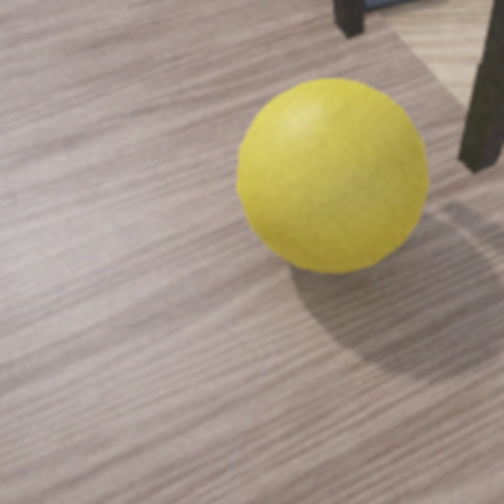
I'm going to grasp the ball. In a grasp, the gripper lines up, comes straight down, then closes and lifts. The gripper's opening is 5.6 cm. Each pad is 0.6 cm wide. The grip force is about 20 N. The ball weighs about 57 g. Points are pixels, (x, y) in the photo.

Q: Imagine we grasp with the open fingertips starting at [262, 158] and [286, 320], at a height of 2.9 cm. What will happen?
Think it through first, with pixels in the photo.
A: Way in: a finger hits the ball at [264, 112].
Answer: A finger hits the ball on the way in.
